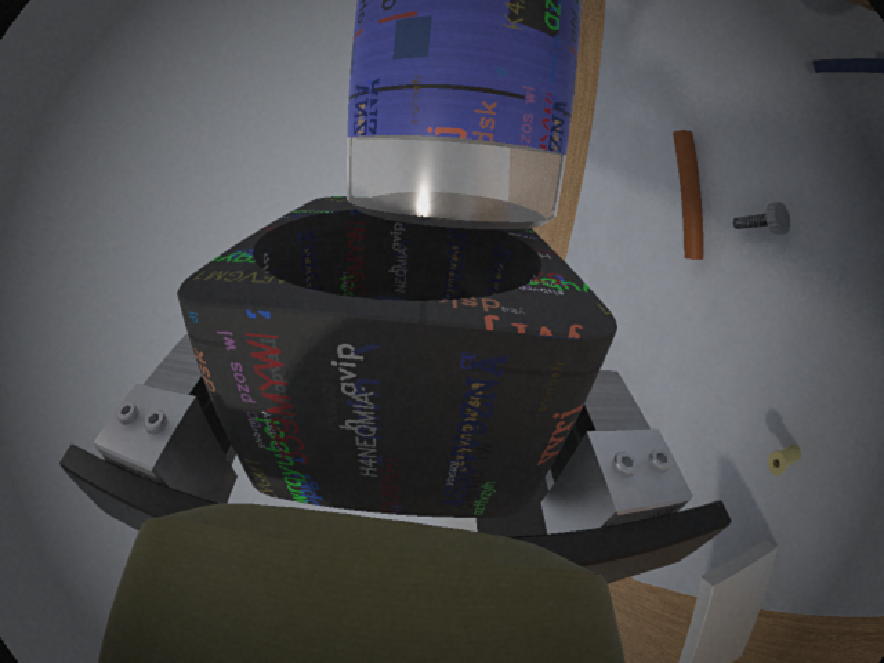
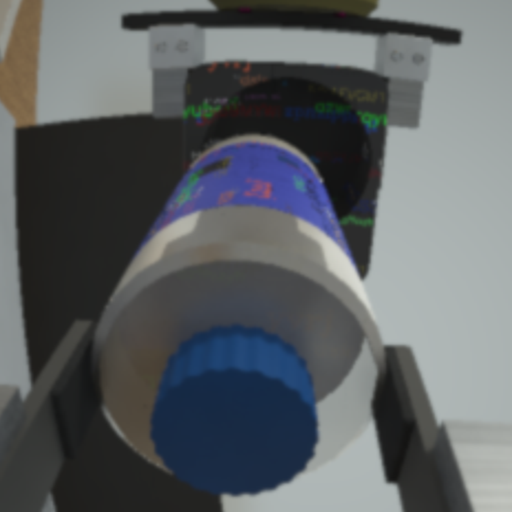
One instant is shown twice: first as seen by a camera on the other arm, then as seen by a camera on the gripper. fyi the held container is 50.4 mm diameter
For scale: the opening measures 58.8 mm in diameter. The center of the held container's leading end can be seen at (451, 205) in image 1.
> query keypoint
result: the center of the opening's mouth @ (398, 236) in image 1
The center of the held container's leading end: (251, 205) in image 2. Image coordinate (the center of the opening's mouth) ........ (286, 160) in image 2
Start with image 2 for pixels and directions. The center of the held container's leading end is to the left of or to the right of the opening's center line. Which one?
Left

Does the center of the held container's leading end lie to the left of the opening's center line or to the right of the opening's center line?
Left

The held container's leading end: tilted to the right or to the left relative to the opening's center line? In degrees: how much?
Left, 3°

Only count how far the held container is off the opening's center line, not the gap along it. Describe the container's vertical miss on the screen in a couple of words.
Too far down

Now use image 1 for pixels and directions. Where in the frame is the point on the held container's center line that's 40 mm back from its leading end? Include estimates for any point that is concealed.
(465, 47)

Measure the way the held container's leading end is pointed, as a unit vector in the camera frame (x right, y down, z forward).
[-0.08, 0.84, 0.54]

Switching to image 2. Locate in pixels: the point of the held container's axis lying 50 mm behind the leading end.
(246, 259)

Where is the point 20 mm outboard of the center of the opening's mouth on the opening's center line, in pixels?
(285, 173)

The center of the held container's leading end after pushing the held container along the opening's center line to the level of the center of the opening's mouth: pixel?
(253, 201)

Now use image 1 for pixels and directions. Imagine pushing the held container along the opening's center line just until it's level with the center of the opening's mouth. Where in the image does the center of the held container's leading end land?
(449, 224)
